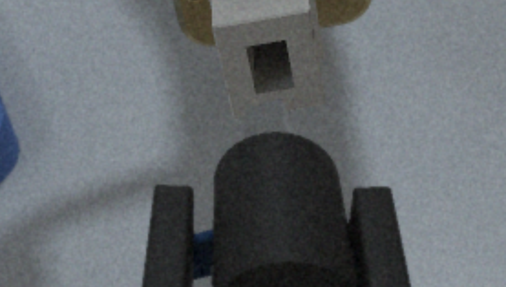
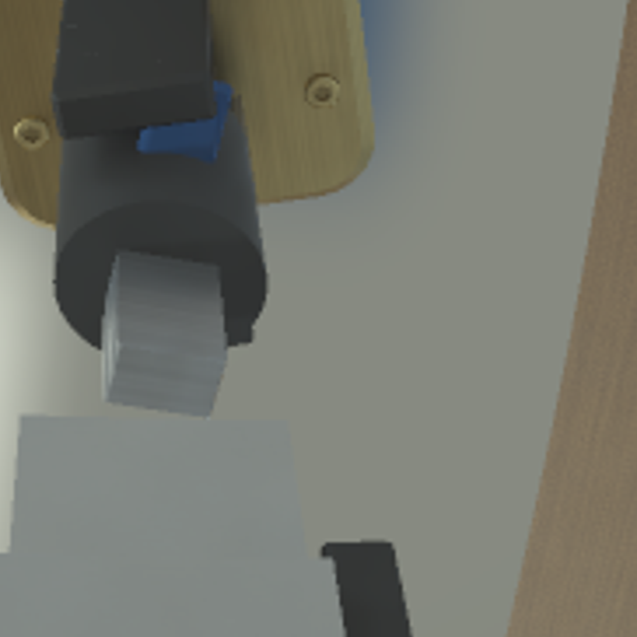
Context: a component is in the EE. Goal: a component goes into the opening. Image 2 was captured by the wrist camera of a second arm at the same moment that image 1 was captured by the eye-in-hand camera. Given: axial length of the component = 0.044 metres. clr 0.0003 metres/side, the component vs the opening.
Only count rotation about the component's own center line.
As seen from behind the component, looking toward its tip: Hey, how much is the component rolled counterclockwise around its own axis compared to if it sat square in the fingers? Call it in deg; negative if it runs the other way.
21

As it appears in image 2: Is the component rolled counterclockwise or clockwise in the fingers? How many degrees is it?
clockwise, 21°

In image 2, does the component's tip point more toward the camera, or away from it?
toward

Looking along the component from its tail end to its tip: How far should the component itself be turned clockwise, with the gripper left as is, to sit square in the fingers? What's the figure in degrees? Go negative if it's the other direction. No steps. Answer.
21

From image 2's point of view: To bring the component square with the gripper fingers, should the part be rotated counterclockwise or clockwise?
counterclockwise

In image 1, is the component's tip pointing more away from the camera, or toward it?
away
